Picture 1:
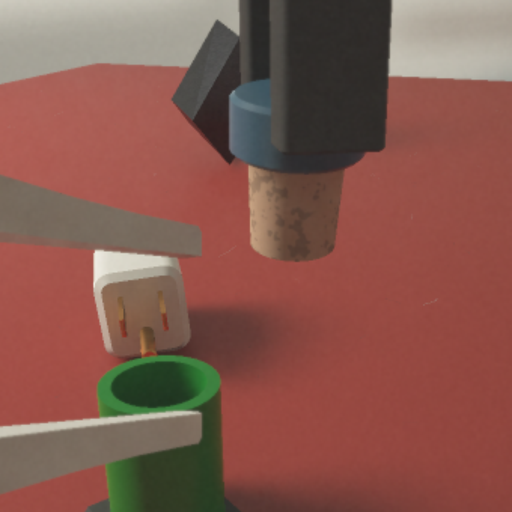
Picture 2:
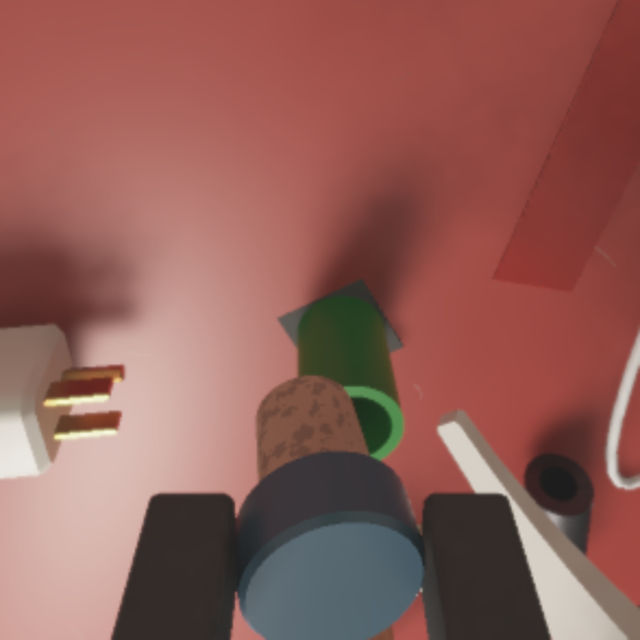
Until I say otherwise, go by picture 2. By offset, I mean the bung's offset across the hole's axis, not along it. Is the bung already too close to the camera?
Yes
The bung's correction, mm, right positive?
10.0 mm
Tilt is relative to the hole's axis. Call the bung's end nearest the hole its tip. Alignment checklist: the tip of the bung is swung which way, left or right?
left
